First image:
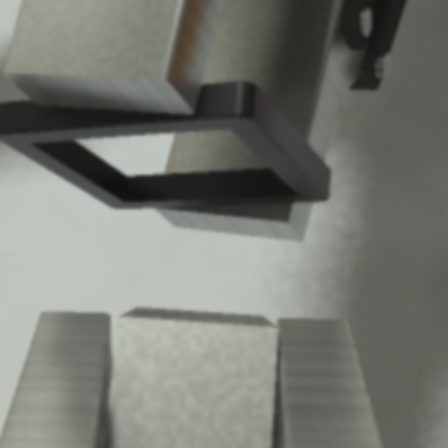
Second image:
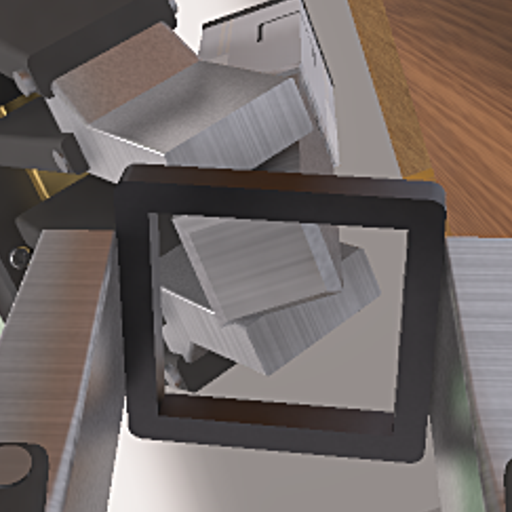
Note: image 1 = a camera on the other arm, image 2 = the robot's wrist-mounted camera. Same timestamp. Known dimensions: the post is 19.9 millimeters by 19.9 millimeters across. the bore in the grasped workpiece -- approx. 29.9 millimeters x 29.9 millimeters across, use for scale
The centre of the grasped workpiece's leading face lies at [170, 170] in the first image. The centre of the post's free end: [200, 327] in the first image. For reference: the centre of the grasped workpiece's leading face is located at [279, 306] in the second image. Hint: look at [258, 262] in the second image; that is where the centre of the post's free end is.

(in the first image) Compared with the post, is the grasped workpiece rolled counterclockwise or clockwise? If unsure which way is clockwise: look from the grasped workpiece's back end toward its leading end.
clockwise
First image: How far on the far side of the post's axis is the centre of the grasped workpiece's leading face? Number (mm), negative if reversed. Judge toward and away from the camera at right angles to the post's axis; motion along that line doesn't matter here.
6.2
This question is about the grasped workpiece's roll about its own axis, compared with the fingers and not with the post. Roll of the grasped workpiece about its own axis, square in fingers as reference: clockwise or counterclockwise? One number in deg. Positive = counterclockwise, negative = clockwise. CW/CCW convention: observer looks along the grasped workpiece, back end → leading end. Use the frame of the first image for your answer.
0
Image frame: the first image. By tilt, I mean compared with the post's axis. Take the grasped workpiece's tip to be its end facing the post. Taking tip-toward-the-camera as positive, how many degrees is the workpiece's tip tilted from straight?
-6 degrees
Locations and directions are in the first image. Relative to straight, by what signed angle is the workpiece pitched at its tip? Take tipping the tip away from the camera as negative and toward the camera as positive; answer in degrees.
-6°
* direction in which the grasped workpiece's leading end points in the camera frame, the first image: [-0.08, 0.98, -0.19]
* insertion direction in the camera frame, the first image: [-0.09, 0.95, -0.29]
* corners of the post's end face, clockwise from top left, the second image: [188, 233], [291, 201], [327, 291], [227, 321]
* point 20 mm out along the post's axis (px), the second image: [254, 339]
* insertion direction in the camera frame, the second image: [0.04, -0.42, 0.90]
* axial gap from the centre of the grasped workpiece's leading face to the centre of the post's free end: 24.9 mm
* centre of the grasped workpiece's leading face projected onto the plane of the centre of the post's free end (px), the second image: [280, 213]
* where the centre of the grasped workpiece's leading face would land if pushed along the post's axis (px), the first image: [155, 335]
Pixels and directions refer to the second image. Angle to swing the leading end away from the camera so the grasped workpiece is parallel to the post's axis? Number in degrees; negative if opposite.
2
